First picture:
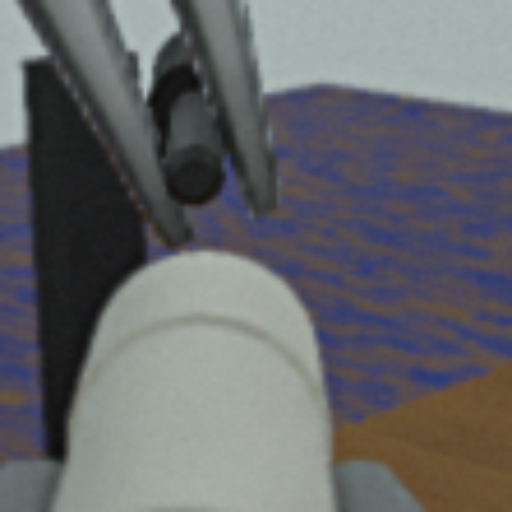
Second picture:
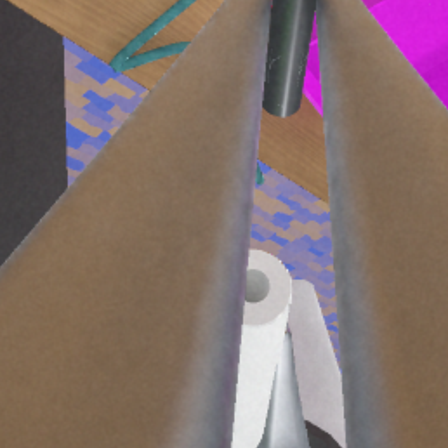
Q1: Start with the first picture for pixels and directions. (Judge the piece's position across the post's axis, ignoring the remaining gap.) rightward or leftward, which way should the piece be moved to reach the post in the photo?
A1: leftward
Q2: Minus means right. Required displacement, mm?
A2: 1 mm
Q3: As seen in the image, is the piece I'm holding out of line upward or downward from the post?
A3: downward
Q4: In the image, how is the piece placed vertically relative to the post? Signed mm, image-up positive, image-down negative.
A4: -3 mm
